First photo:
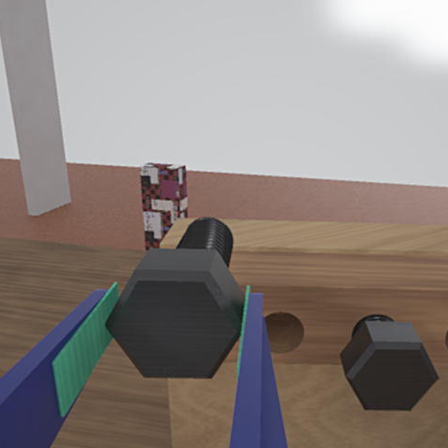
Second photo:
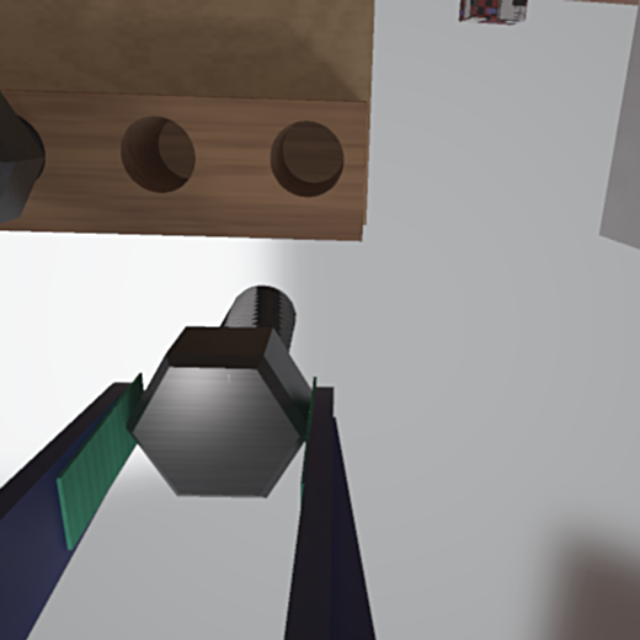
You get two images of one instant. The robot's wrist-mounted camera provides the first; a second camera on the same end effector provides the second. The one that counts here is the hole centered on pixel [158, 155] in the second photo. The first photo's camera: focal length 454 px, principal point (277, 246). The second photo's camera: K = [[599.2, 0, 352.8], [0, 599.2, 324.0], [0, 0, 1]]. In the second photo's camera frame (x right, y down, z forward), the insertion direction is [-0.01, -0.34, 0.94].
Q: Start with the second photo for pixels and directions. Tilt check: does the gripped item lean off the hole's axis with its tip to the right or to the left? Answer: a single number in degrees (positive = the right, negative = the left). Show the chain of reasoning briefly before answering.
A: Tip at (263, 315)
50 mm back along its center line: (234, 389)
If it were straight, that would be at (234, 389)
The difference has a component of 0.0 px to the left
At about 4.58 px/mm, that's 0.0 / 4.58 = 0.0 mm
Its back end leans asin(0.0 / 50) = 0° that way
So: 0

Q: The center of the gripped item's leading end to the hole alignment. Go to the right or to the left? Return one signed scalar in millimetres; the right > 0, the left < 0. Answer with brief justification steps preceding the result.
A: Tip at (263, 315), hole at (158, 155)
Gap along the axis ≈ 6.2 mm
Pushed straight in, it lands at (266, 308)
Its miss has a component of 96.0 px to the right
Scale that way ≈ 3.41 px/mm
Offset = 96.0 / 3.41 = 28.2 mm
So: -28.2

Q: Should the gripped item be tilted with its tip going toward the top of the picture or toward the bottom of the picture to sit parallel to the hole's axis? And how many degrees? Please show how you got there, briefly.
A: Tip at (263, 315)
50 mm back along its center line: (234, 389)
If it were straight, that would be at (234, 389)
The difference has a component of 0.0 px toward the top of the picture
At about 4.14 px/mm, that's 0.0 / 4.14 = 0.0 mm
Its back end leans asin(0.0 / 50) = 0° that way
So: 0°

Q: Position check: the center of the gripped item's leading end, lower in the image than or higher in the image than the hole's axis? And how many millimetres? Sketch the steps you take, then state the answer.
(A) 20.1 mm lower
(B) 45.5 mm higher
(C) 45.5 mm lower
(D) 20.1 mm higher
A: Tip at (263, 315), hole at (158, 155)
Gap along the axis ≈ 6.2 mm
Pushed straight in, it lands at (266, 308)
Its miss has a component of 153.9 px toward the bottom of the picture
Scale that way ≈ 3.38 px/mm
Offset = 153.9 / 3.38 = 45.5 mm
So: C
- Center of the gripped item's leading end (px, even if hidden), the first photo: (209, 240)
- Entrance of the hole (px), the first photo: (280, 333)
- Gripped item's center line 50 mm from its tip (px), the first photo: (186, 296)
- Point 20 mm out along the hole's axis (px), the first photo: (281, 359)
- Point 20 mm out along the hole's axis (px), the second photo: (134, 161)
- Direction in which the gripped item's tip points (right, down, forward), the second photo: [-0.01, -0.34, 0.94]
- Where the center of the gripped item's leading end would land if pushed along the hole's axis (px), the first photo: (211, 235)

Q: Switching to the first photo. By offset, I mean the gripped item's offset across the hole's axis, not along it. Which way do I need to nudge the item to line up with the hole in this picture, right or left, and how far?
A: Right, 33.9 mm
